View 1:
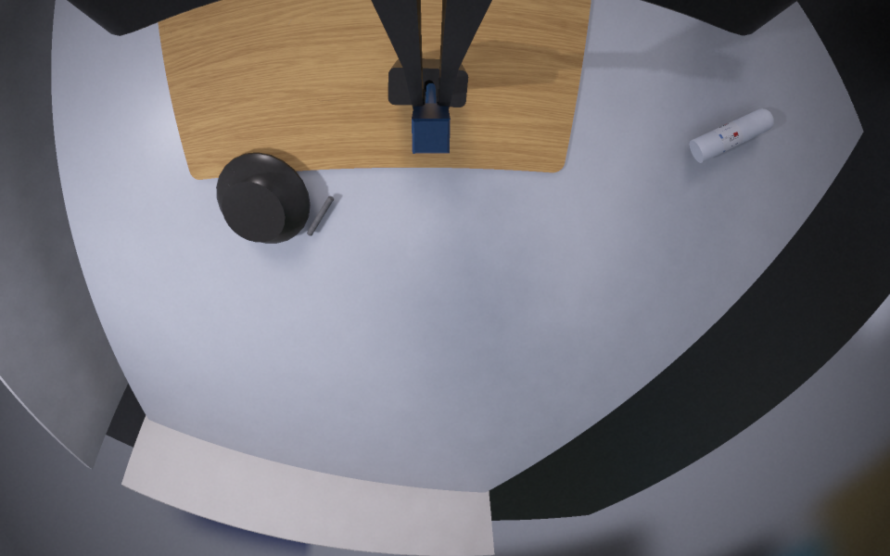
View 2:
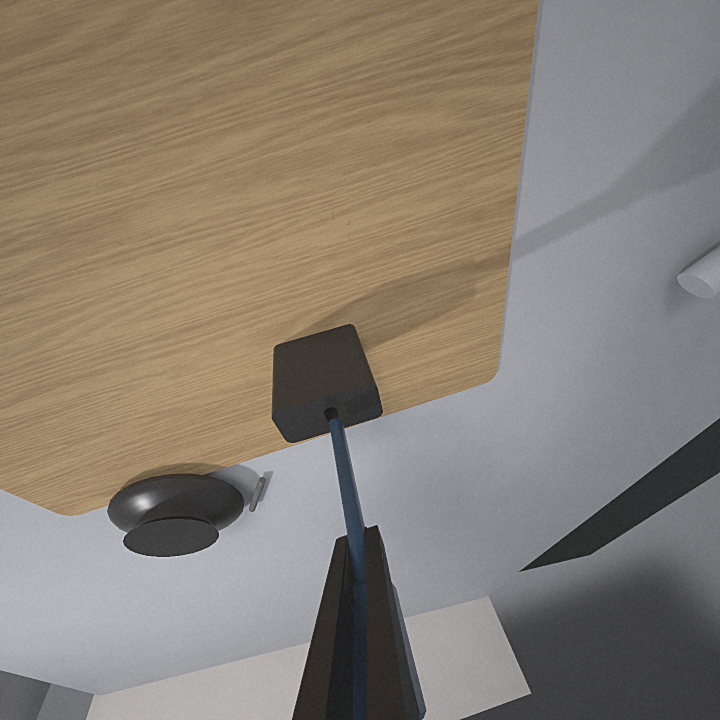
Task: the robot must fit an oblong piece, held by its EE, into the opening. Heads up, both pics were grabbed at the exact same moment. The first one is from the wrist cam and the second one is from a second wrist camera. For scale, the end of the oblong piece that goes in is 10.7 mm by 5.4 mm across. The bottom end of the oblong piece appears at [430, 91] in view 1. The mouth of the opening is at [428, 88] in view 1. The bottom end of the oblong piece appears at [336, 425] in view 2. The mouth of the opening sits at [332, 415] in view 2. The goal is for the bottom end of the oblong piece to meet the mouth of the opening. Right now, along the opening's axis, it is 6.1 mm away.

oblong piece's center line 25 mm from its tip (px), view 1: [430, 100]
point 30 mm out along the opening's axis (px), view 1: [428, 99]
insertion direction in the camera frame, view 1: [-0.03, -0.66, 0.75]
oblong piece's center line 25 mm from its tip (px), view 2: [346, 476]
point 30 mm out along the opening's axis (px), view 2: [342, 474]
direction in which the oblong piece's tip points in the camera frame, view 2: [-0.21, -0.62, 0.76]
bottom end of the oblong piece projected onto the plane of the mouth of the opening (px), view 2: [334, 415]
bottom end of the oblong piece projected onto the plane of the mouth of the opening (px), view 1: [430, 89]
